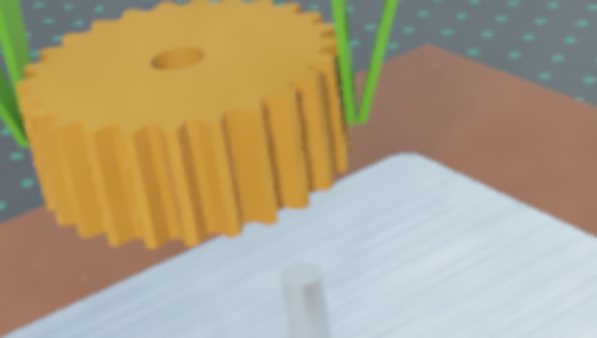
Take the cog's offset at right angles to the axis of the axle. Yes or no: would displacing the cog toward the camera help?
Yes
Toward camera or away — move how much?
3.3 mm toward the camera.
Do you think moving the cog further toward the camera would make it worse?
No
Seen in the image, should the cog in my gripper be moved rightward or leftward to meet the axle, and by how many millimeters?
Rightward, 14.8 mm
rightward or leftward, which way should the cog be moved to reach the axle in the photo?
rightward
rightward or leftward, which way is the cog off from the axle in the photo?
leftward
